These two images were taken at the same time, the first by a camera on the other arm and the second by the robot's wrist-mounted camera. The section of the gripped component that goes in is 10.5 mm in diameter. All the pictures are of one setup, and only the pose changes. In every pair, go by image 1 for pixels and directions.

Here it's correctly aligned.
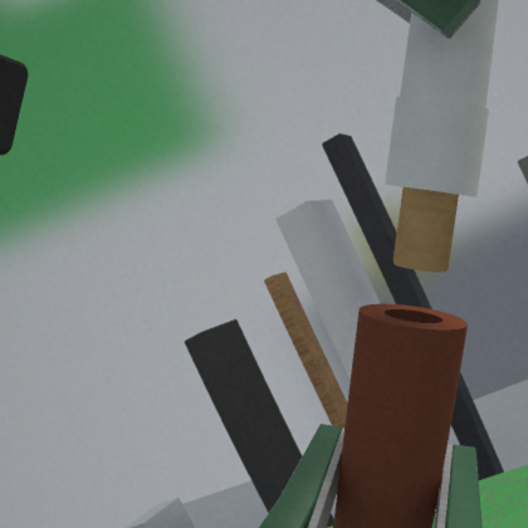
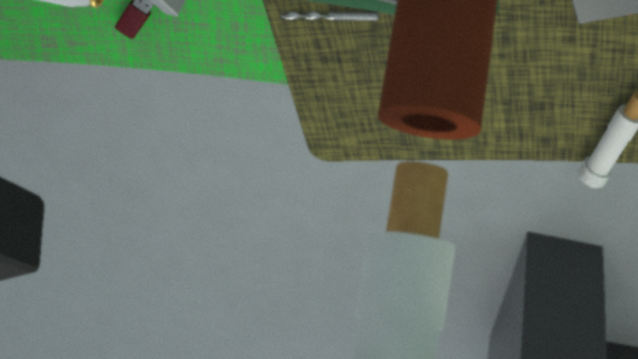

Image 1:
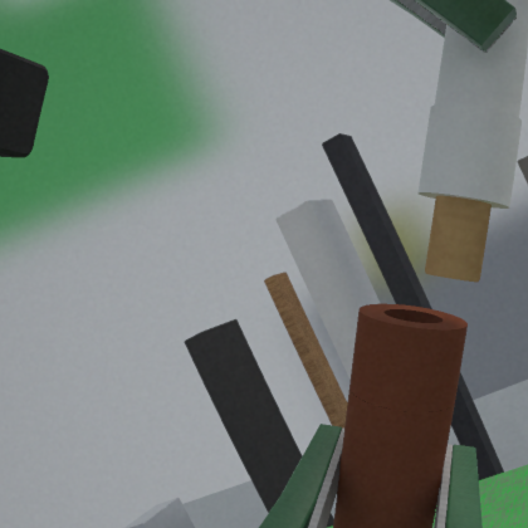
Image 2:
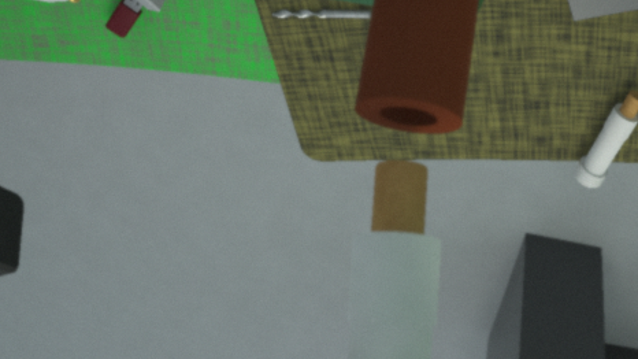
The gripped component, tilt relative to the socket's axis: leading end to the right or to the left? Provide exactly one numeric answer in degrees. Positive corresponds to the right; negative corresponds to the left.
-1

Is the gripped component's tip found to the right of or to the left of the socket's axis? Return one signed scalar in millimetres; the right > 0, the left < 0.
6.1

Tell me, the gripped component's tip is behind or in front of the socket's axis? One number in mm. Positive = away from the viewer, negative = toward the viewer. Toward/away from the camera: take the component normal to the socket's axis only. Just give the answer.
-1.3

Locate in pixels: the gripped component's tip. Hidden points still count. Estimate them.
(451, 277)

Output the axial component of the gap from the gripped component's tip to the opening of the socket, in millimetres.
8.5 mm
